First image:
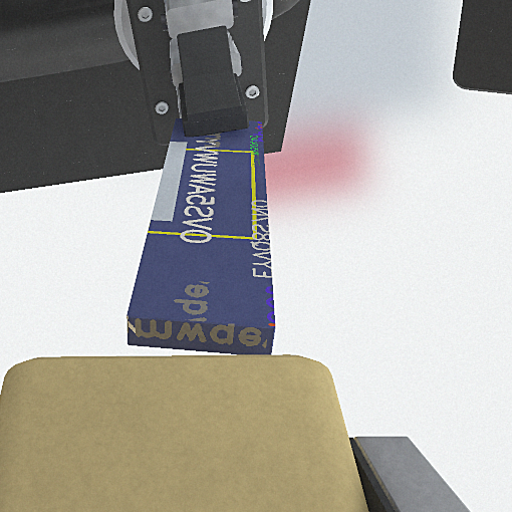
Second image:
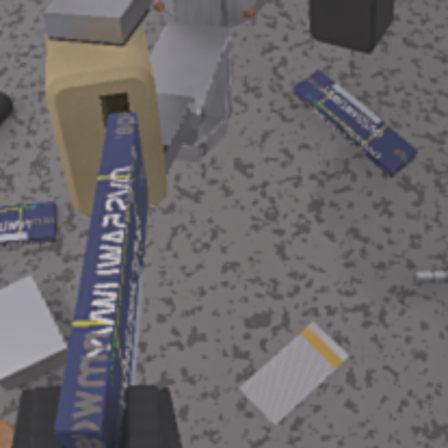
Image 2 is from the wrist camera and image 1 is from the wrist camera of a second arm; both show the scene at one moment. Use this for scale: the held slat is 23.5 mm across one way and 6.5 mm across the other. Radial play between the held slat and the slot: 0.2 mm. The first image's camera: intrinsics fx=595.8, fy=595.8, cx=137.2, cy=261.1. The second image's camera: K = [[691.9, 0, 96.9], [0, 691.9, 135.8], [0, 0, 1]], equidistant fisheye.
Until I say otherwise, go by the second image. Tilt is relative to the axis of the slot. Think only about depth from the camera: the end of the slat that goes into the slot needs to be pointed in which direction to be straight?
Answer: Toward the camera

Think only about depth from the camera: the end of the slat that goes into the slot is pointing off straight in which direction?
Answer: Away from the camera

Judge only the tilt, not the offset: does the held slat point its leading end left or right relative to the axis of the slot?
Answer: right

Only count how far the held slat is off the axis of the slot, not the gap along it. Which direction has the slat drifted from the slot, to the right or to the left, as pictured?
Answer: It has drifted to the right.

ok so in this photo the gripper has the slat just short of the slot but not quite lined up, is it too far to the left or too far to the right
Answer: too far to the right

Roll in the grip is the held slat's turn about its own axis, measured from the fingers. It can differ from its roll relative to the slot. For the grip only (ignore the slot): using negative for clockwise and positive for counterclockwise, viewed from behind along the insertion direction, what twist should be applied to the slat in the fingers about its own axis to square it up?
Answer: -9°
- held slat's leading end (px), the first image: (199, 337)
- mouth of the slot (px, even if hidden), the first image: (202, 389)
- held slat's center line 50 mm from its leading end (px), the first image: (212, 191)
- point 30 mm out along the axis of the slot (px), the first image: (193, 257)
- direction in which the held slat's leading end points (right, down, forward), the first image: [-0.14, 0.57, -0.81]
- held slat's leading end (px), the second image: (129, 154)
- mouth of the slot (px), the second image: (120, 133)
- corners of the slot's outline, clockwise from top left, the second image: (99, 96), (127, 92), (139, 166), (113, 170)
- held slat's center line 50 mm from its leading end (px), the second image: (112, 305)
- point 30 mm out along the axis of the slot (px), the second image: (130, 216)
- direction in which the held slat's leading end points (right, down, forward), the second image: [0.10, -0.53, 0.84]
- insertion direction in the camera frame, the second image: [-0.05, -0.61, 0.79]
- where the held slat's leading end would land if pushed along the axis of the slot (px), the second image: (126, 132)
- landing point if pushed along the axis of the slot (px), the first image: (202, 383)
